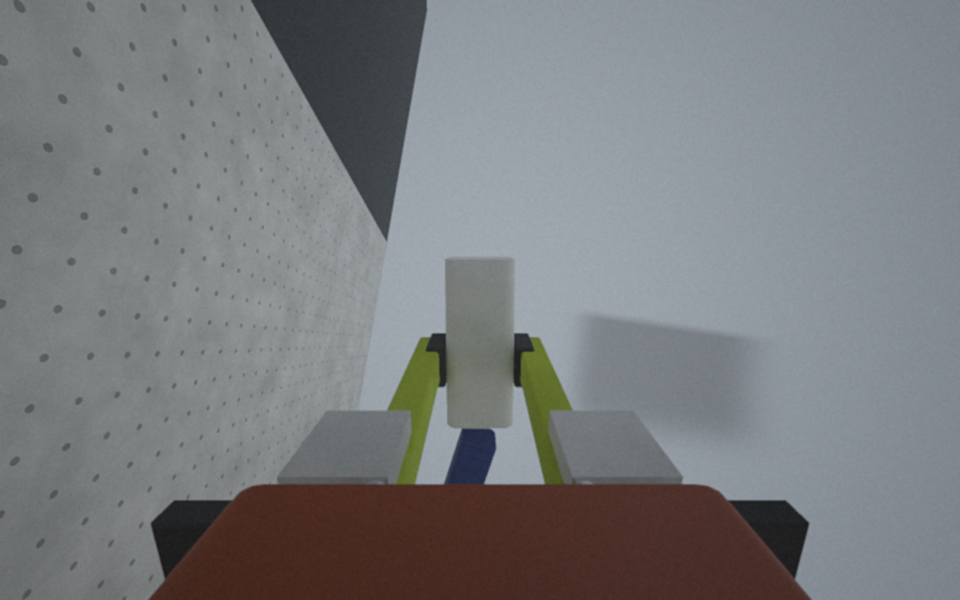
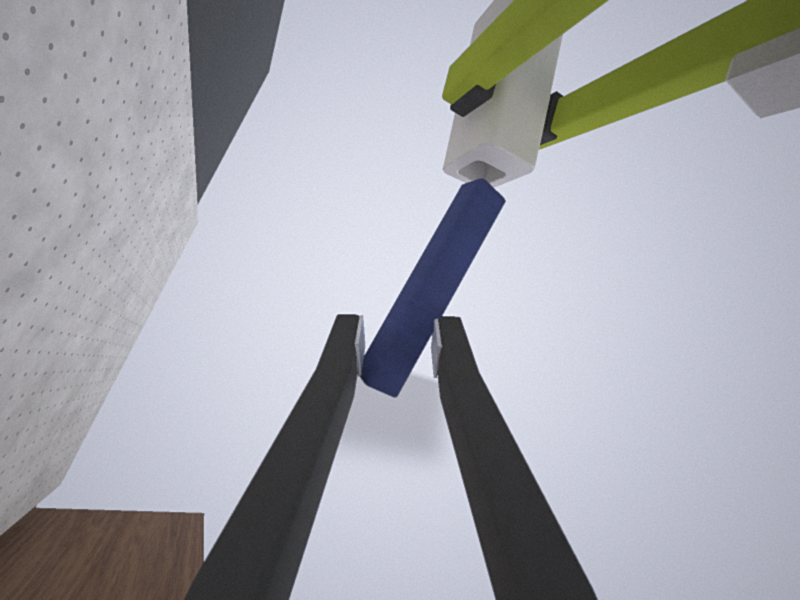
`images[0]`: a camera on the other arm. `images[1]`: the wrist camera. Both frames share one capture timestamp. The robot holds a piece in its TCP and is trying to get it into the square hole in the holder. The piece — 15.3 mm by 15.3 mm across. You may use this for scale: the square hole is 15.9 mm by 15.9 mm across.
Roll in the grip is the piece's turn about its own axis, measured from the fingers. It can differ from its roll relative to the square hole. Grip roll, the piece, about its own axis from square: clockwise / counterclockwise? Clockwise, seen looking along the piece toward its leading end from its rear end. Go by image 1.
Clockwise

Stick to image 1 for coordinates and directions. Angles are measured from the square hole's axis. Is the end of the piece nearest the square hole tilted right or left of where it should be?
right

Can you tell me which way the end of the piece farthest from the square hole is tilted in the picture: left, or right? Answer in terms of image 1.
Left

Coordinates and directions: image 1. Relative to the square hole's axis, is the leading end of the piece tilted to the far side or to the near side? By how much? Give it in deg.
5 degrees to the near side

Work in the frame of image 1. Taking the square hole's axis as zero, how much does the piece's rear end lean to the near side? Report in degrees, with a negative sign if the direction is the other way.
-5

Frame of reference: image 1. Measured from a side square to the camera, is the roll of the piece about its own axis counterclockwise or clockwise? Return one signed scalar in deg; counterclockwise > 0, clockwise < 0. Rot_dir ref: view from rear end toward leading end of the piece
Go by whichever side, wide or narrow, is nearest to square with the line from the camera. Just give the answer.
-11

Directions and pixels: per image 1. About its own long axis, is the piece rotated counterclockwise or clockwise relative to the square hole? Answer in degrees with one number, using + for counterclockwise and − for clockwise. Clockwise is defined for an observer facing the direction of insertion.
-1

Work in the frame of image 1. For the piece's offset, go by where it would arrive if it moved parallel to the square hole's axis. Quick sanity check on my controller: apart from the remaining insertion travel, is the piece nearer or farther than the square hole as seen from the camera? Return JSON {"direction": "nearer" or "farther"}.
{"direction": "nearer"}

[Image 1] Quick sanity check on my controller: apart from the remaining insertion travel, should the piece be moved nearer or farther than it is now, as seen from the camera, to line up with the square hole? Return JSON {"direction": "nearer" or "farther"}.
{"direction": "farther"}

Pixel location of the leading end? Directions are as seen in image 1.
(479, 435)

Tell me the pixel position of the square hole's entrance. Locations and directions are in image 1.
(481, 407)

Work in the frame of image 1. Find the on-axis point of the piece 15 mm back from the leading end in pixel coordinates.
(469, 464)

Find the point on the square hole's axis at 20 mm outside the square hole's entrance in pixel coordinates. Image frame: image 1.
(481, 449)

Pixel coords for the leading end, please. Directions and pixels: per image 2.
(483, 192)

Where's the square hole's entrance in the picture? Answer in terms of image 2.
(481, 173)

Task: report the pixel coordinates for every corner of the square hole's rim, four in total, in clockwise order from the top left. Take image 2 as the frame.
(455, 172), (478, 159), (508, 174), (483, 185)

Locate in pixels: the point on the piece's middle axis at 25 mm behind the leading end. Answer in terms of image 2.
(454, 244)

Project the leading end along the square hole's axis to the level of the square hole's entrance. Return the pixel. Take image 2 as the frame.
(488, 168)

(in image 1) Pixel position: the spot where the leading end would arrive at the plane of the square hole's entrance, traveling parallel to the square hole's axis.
(479, 413)

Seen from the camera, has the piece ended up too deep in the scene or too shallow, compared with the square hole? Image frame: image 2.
Too shallow
